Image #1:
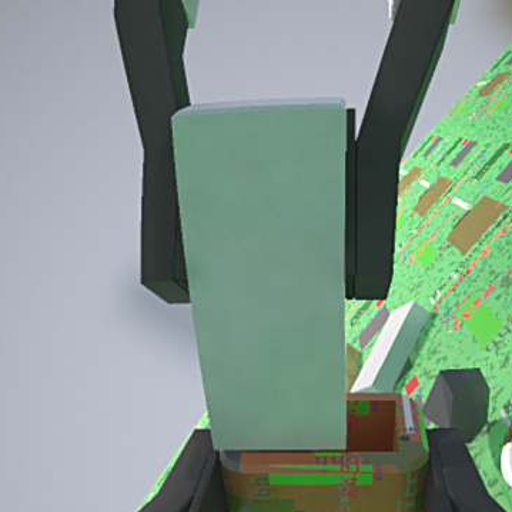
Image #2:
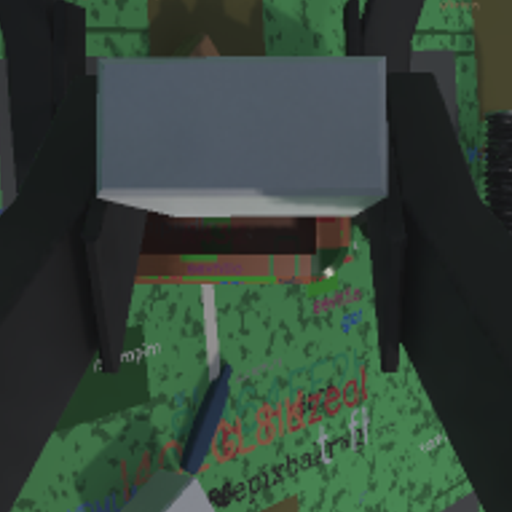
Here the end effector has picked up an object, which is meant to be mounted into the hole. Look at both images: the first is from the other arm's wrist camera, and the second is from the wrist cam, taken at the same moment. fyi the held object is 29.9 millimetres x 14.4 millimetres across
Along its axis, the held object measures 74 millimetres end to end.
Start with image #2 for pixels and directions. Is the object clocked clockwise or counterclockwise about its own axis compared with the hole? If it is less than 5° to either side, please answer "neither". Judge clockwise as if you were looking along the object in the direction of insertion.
neither

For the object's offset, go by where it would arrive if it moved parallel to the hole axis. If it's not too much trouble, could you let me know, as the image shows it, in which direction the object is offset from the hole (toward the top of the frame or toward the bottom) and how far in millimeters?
Toward the top of the frame, 3 mm

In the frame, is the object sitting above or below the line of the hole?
Above

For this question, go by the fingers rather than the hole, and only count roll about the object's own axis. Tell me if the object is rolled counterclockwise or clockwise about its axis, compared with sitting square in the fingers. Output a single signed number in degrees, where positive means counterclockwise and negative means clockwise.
0
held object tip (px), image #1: [282, 432]
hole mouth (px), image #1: [322, 425]
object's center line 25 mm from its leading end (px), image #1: [274, 337]
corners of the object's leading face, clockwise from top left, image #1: [227, 417], [342, 416], [342, 449], [218, 450]
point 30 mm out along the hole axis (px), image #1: [319, 309]
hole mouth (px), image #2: [207, 192]
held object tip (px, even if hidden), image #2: [264, 173]
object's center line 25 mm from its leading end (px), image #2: [258, 161]
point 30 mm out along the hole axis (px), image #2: [189, 182]
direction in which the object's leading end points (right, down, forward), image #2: [-0.05, 0.14, 0.99]
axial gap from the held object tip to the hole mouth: 0 mm
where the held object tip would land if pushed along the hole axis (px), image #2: [264, 173]
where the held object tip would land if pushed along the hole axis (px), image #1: [282, 433]

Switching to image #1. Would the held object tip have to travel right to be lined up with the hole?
yes

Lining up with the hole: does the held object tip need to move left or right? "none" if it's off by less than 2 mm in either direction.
right

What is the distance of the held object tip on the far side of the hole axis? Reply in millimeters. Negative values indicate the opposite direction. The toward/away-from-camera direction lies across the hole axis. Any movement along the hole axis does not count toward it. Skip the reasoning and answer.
-2

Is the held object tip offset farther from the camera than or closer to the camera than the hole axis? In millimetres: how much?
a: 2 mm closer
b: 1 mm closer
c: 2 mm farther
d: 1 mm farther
a
